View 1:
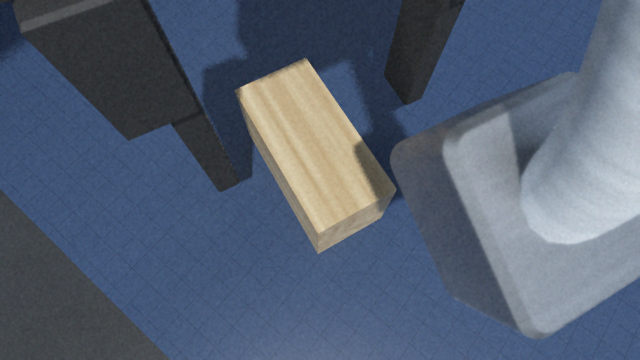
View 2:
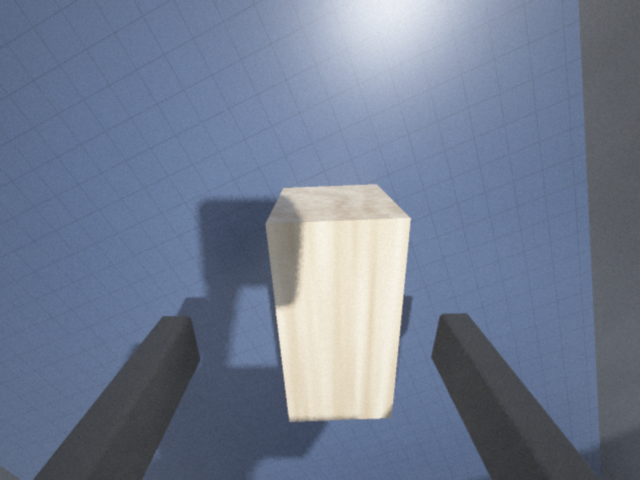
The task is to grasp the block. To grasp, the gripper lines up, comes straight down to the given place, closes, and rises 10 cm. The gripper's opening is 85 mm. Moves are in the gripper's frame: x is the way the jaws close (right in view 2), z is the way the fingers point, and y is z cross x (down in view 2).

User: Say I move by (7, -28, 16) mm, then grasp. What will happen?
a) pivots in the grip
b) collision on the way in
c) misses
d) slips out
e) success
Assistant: e

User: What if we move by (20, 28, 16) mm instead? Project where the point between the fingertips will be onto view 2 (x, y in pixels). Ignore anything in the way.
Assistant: (359, 359)

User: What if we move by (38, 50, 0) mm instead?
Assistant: (403, 425)

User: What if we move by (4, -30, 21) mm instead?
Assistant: (325, 236)

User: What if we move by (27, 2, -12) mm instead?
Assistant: (398, 365)

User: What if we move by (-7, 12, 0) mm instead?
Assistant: (299, 360)

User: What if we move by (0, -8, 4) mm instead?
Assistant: (315, 311)
